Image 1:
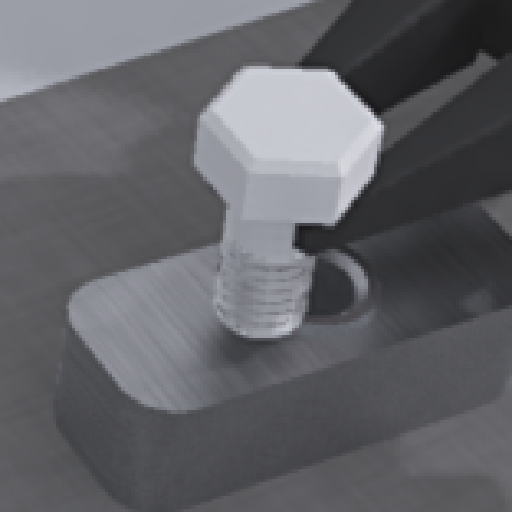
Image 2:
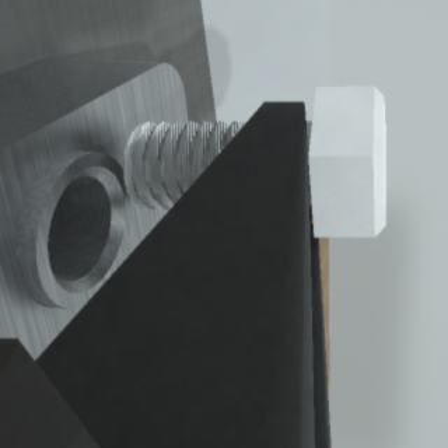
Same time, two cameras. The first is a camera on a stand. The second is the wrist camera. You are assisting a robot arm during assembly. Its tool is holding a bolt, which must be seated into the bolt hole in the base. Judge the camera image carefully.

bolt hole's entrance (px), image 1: [312, 278]
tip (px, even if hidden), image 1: [258, 307]
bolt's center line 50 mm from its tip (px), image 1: [290, 128]
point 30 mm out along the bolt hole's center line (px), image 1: [337, 170]
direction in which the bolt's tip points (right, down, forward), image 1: [-0.04, 0.68, 0.73]
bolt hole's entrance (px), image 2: [91, 228]
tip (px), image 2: [143, 165]
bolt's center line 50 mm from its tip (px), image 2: [367, 163]
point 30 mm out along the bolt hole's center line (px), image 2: [241, 237]
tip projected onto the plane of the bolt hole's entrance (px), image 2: [134, 164]
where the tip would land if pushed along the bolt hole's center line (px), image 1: [256, 315]
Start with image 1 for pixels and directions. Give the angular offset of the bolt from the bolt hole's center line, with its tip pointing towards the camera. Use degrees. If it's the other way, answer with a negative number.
-4
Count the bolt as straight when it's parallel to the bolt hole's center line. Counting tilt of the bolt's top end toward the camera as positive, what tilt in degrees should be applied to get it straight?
-4°
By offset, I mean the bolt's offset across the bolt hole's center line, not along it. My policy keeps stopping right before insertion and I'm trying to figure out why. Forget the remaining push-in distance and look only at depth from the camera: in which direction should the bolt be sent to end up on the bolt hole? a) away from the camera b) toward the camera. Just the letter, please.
a
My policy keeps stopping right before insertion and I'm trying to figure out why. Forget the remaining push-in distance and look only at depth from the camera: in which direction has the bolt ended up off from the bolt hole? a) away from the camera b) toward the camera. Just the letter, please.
b
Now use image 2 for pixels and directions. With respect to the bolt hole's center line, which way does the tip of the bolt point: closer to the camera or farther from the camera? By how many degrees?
closer, 2 deg
